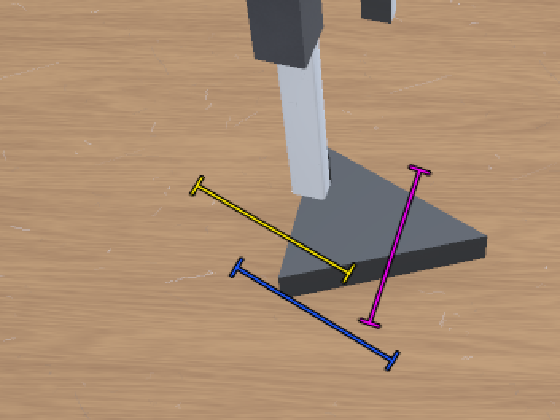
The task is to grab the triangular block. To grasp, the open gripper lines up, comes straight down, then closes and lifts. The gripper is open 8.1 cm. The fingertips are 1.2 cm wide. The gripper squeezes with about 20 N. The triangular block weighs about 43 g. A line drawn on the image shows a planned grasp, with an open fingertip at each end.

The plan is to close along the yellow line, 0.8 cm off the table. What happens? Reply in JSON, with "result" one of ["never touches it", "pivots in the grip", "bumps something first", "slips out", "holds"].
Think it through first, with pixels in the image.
Open fingertips: (197, 185) and (348, 273)
Way in: a finger hits the triangular block at (349, 264).
Answer: {"result": "bumps something first"}
